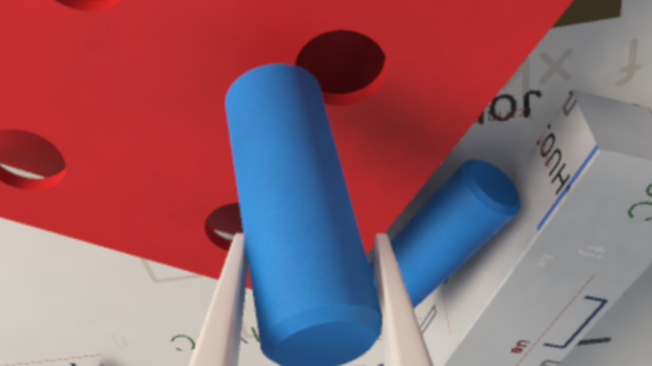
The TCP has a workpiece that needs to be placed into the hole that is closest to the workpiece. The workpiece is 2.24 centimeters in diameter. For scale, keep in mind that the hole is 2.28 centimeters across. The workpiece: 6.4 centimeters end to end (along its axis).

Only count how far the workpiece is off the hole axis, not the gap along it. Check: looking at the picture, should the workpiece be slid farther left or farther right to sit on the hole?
Farther right
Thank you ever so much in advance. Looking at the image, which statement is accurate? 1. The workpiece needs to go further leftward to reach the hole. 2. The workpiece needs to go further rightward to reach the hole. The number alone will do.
2
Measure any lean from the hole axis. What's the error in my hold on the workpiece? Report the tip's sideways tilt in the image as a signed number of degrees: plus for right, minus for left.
-10°
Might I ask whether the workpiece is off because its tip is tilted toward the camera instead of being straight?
Yes
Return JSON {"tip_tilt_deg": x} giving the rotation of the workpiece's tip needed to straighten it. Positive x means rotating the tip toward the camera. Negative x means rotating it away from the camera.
{"tip_tilt_deg": -7}
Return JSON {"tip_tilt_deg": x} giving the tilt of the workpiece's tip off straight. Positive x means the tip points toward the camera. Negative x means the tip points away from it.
{"tip_tilt_deg": 7}
